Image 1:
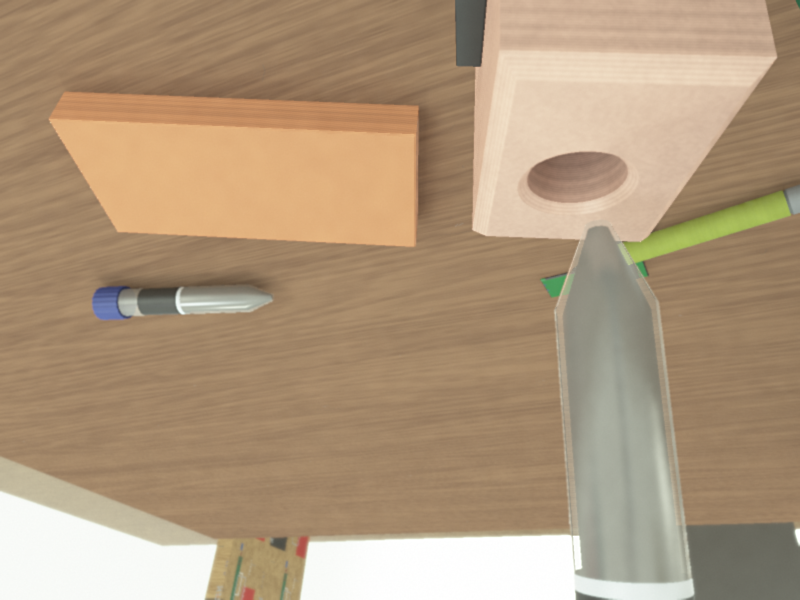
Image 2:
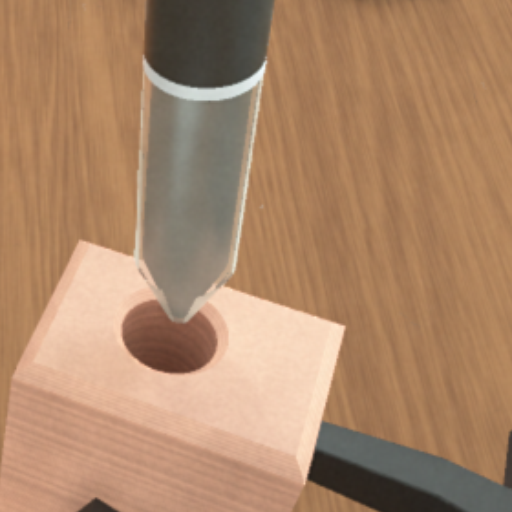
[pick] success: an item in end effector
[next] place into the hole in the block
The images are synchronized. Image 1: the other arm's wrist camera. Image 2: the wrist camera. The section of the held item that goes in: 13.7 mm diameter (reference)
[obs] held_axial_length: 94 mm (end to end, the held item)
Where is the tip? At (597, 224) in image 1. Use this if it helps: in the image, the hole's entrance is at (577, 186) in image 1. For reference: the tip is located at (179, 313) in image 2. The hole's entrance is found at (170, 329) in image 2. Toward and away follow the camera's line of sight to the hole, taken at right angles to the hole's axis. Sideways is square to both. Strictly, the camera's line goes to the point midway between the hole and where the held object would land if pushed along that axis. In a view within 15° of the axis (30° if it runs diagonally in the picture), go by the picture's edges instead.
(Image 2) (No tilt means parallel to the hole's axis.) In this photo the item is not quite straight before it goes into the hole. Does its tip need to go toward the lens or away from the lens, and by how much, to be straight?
Toward the lens, 3°
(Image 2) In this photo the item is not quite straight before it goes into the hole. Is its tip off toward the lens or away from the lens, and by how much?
Away from the lens, 3°
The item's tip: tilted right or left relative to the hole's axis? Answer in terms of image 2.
Right
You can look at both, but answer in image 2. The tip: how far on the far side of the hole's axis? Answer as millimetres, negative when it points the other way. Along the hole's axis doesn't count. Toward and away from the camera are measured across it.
-2
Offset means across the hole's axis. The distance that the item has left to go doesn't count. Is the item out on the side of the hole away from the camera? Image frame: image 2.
No
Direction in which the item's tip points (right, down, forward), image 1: [0.00, -0.96, 0.27]
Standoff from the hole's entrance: 7 mm
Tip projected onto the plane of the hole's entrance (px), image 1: (594, 183)
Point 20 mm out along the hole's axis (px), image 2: (196, 239)
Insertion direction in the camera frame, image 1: [0.06, -0.93, 0.37]
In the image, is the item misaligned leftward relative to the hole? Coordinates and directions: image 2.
No
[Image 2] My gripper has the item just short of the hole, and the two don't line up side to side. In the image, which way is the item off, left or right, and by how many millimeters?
Right, 1 mm
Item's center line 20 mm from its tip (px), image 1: (610, 362)
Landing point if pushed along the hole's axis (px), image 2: (171, 342)
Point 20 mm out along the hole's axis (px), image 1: (583, 311)
